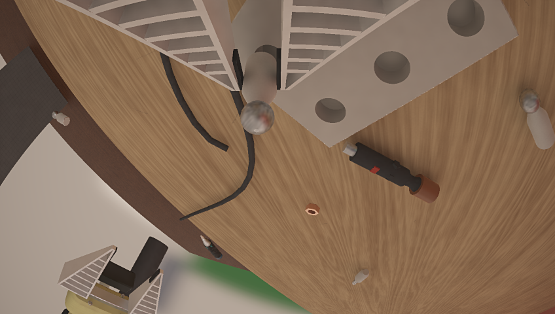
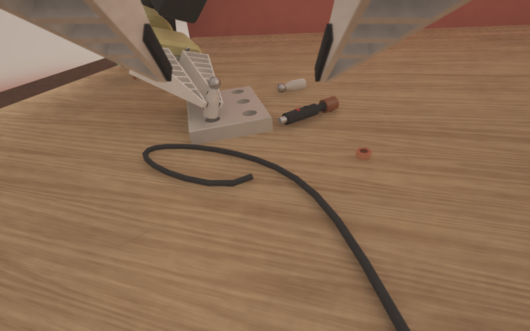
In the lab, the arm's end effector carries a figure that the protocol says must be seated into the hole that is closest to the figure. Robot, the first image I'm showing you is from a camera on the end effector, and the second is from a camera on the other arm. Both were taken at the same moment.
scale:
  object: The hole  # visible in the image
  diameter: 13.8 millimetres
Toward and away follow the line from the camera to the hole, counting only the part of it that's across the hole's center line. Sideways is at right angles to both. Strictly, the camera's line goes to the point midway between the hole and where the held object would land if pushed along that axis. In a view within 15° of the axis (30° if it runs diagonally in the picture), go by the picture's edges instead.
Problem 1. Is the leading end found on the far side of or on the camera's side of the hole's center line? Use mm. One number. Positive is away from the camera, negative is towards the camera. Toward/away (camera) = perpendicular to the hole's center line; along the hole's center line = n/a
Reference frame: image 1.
1
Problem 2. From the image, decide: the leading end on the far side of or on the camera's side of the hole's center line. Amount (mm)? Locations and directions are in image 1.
Far side, 1 mm
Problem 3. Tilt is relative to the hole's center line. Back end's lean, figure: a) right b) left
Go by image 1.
a
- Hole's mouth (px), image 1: (269, 59)
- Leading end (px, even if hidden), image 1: (261, 63)
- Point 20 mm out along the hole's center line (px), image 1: (250, 86)
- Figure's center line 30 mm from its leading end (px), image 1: (257, 119)
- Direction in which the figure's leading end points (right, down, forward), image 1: [0.00, -0.83, 0.55]
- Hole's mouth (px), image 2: (212, 119)
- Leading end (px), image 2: (210, 116)
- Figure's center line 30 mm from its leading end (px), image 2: (214, 82)
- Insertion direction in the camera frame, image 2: [0.09, 0.85, 0.52]
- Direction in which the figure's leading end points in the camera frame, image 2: [-0.19, 0.92, 0.35]
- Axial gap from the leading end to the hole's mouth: 3 mm
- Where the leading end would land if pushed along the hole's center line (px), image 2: (210, 120)
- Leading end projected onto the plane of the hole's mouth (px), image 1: (264, 59)
